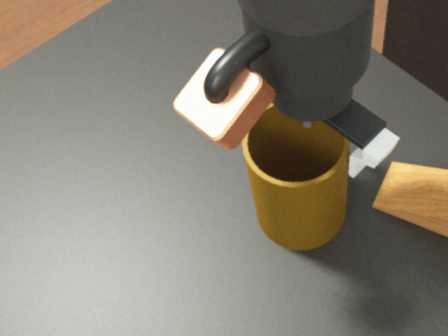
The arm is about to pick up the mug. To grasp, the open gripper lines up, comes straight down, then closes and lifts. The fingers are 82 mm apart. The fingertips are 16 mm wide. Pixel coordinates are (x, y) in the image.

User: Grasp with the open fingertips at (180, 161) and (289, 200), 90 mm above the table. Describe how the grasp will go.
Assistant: A finger hits the mug on the way in.
